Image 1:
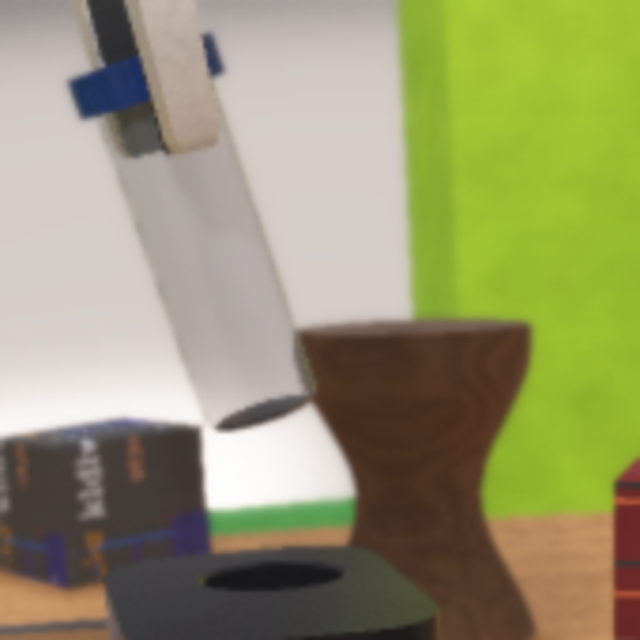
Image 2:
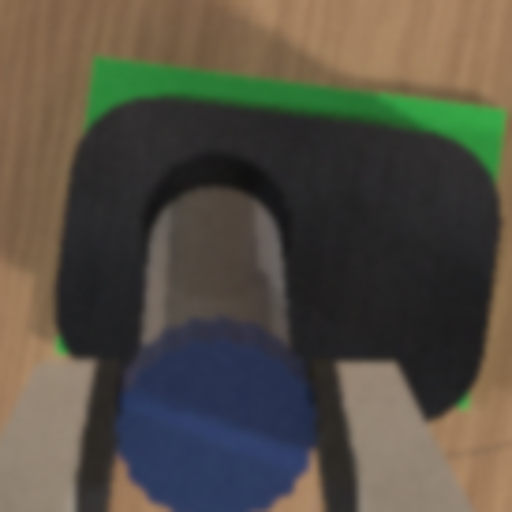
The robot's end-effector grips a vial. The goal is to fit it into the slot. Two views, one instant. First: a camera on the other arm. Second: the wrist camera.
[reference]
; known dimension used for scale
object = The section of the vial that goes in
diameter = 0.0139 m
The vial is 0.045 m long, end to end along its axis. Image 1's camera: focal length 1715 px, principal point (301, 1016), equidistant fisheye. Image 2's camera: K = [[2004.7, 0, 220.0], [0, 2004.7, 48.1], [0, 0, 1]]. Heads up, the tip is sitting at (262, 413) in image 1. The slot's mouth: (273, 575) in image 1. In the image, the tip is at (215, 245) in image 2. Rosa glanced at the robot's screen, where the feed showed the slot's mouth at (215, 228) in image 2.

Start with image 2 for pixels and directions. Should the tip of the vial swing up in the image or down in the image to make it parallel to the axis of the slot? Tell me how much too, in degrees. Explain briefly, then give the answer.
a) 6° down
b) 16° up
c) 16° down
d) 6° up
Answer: Tip at (215, 245)
30 mm back along its center line: (215, 359)
If it were straight, that would be at (201, 272)
The difference has a component of 88.4 px down in the image
At about 10.84 px/mm, that's 88.4 / 10.84 = 8.2 mm
Its rear end leans asin(8.2 / 30) = 16° that way, so its tip points up in the image
So: c
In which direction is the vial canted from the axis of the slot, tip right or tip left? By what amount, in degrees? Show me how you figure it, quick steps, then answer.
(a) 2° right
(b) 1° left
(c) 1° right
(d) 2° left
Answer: Tip at (215, 245)
30 mm back along its center line: (215, 359)
If it were straight, that would be at (201, 272)
The difference has a component of 13.5 px right
At about 10.81 px/mm, that's 13.5 / 10.81 = 1.2 mm
Its rear end leans asin(1.2 / 30) = 2° that way, so its tip points left
So: d
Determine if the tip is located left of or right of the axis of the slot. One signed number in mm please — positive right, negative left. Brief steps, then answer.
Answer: Tip at (215, 245), slot at (215, 228)
Gap along the axis ≈ 20.1 mm
Pushed straight in, it lands at (222, 231)
Its miss has a component of 6.3 px right
Scale that way ≈ 8.53 px/mm
Offset = 6.3 / 8.53 = 0.7 mm
So: +0.7
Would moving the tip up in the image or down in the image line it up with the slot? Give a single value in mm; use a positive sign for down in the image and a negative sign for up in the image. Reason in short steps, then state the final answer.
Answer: Tip at (215, 245), slot at (215, 228)
Gap along the axis ≈ 20.1 mm
Pushed straight in, it lands at (222, 231)
Its miss has a component of 2.7 px down in the image
Scale that way ≈ 8.54 px/mm
Offset = 2.7 / 8.54 = 0.3 mm
So: -0.3
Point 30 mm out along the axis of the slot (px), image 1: (258, 331)
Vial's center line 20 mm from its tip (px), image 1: (209, 257)
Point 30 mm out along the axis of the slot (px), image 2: (203, 250)
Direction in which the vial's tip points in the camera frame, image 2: [0.00, -0.26, 0.97]
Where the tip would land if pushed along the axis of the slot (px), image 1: (272, 576)
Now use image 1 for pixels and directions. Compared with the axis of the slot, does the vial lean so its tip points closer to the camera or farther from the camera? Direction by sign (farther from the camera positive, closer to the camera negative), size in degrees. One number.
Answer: +7
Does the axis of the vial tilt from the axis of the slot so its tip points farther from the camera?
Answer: Yes
